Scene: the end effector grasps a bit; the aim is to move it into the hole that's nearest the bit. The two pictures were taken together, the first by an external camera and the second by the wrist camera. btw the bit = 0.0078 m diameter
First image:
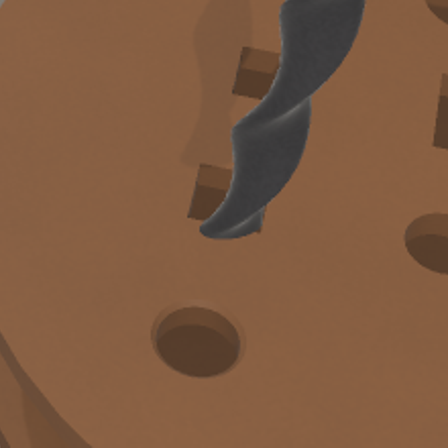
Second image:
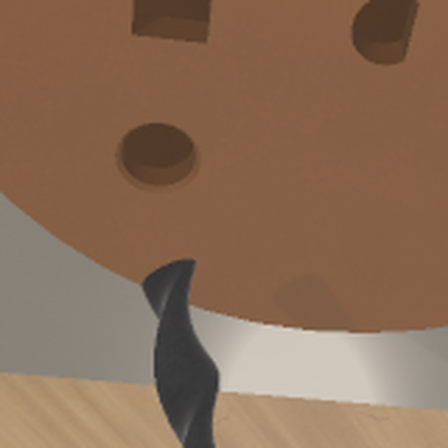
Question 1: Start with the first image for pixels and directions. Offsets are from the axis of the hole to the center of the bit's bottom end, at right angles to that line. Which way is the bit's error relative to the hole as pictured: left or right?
Right
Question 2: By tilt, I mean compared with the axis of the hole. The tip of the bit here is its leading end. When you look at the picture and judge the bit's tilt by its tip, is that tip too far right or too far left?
The tip is too far left.
